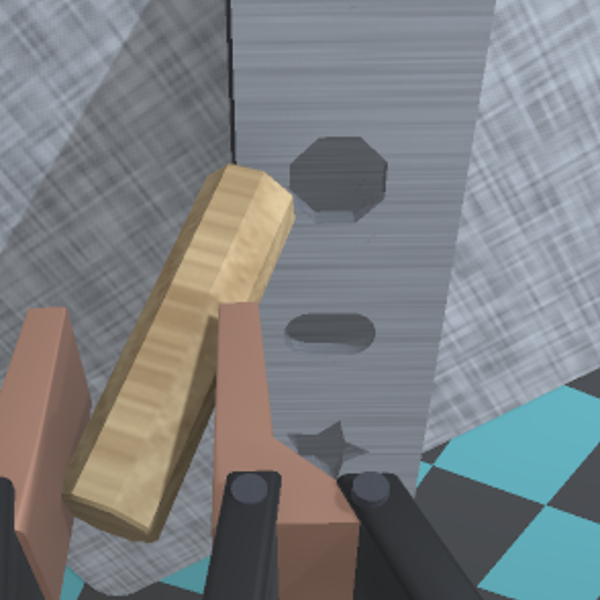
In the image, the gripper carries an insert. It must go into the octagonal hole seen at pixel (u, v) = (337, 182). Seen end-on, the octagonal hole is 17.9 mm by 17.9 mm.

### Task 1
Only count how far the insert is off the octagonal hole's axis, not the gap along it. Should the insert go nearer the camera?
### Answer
No
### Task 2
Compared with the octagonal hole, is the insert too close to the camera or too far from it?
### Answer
Too close
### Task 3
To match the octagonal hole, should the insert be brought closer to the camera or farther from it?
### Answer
Farther
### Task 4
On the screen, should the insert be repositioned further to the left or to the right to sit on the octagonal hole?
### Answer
It should be repositioned further to the right.
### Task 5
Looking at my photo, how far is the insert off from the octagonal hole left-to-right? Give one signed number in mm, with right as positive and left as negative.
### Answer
-15 mm
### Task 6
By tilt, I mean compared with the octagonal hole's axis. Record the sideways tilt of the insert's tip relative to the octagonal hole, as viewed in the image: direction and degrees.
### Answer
Right, 22°
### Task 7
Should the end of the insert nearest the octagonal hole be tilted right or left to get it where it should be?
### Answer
left
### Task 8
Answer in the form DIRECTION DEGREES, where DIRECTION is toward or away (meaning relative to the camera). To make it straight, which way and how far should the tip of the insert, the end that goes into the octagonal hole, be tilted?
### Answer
away 22
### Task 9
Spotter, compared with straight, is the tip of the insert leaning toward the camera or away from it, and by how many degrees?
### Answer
Toward the camera, 22°
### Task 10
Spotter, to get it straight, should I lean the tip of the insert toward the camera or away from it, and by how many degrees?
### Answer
Away from the camera, 22°
